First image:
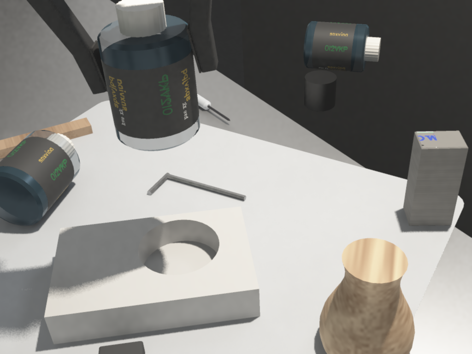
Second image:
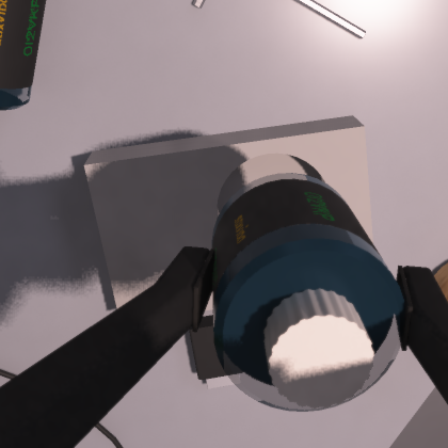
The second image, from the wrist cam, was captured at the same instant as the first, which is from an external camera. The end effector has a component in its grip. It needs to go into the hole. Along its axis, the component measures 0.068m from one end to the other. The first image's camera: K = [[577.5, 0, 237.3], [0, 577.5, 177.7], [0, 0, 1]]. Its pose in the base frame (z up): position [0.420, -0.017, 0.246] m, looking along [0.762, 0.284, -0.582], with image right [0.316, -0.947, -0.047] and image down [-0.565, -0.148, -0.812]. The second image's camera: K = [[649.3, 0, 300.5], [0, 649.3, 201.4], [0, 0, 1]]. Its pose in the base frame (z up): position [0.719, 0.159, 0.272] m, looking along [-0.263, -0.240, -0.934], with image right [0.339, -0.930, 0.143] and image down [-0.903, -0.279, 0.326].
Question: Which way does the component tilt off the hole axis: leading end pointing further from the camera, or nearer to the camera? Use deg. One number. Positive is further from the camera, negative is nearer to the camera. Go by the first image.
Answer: -1
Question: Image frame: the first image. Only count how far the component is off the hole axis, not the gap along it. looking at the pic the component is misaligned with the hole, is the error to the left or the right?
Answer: to the left
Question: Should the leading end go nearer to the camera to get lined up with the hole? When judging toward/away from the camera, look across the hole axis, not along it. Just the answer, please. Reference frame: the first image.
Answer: Yes
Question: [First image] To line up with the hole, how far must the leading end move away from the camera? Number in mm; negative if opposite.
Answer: -14.8
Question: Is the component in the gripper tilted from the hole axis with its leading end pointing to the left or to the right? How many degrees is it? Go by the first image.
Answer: 0°
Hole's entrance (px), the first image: (178, 245)
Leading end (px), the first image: (159, 130)
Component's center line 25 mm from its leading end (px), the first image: (152, 87)
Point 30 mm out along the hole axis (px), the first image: (172, 205)
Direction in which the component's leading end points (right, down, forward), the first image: [0.05, 0.82, 0.57]
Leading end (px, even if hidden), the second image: (284, 240)
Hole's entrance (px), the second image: (274, 208)
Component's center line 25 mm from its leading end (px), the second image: (295, 275)
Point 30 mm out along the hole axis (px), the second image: (283, 235)
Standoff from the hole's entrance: 69.0 mm
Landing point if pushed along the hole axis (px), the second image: (264, 175)
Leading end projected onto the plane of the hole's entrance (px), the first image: (173, 229)
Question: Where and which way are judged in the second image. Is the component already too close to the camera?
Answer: Yes
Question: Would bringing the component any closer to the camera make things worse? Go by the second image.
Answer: Yes
